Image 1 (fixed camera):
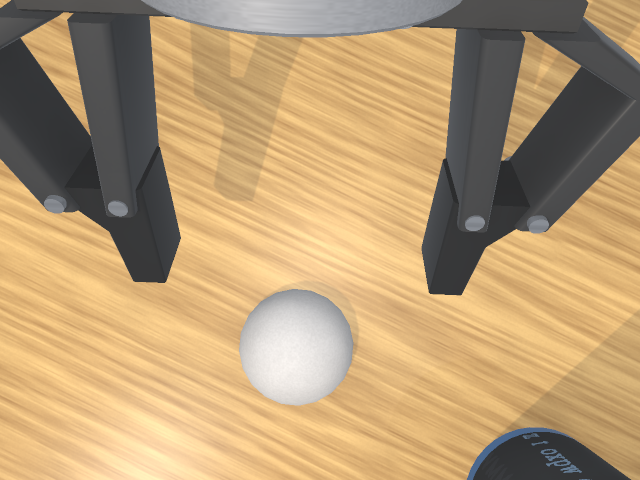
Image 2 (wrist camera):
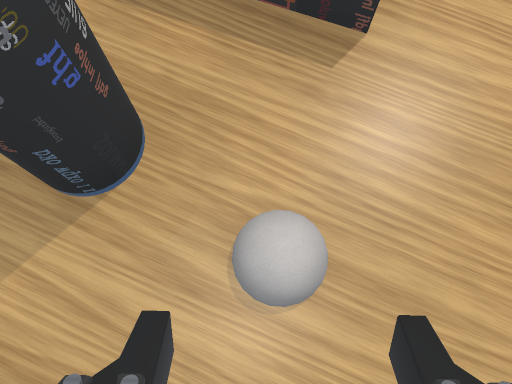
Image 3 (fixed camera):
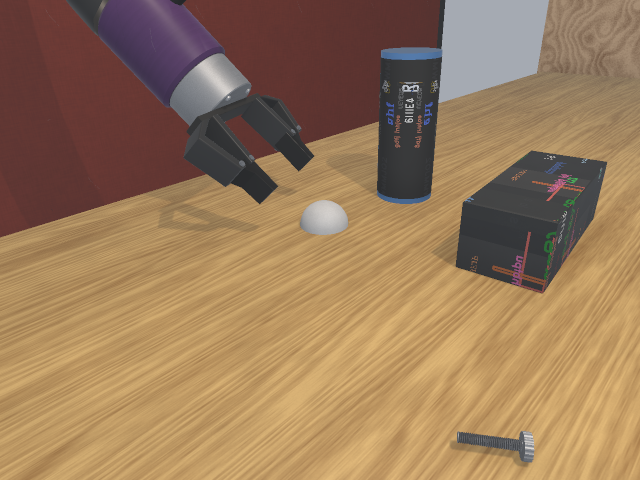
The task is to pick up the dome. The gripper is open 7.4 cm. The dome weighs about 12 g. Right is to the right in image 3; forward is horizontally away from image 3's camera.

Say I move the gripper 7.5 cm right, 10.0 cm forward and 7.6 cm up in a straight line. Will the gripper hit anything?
No
